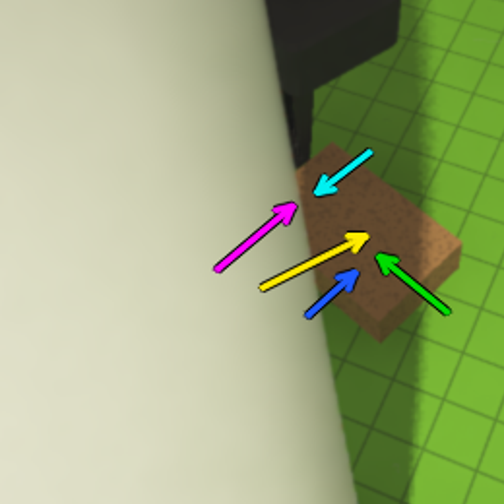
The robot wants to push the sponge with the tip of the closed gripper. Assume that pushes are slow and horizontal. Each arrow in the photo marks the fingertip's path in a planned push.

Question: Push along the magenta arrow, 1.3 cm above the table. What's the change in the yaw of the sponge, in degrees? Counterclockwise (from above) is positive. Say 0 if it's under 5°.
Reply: -25
